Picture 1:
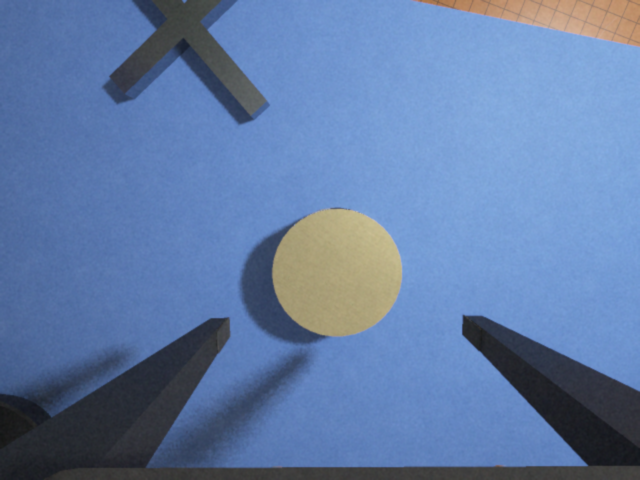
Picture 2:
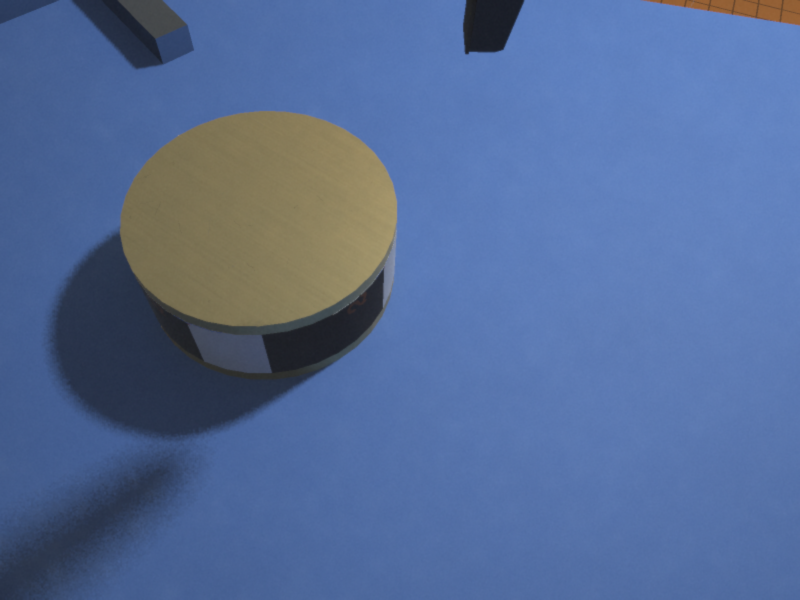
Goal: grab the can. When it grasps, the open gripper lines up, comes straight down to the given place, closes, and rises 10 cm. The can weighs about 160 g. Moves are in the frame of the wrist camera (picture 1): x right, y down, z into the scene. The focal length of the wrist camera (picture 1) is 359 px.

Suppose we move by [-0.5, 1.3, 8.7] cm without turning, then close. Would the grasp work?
No
